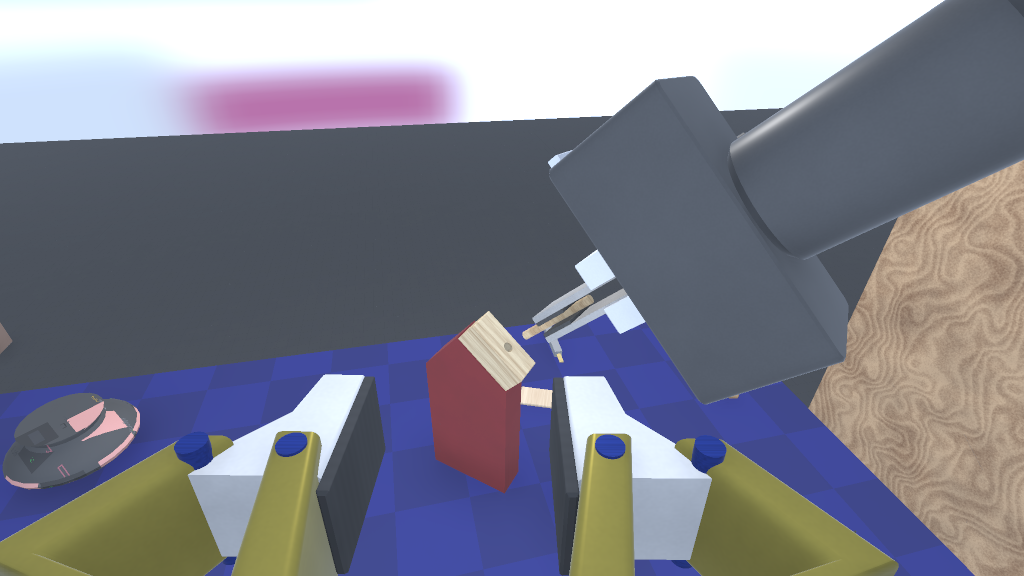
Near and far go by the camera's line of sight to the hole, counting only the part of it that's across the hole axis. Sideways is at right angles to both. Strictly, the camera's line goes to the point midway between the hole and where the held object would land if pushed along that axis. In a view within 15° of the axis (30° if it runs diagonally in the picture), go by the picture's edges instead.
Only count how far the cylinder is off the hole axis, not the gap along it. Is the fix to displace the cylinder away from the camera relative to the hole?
Yes
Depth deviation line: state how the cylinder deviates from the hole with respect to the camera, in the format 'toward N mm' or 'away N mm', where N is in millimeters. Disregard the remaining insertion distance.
toward 2 mm
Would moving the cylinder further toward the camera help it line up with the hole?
No
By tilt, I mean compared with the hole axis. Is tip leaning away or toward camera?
toward
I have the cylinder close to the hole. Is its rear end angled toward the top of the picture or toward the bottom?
Bottom
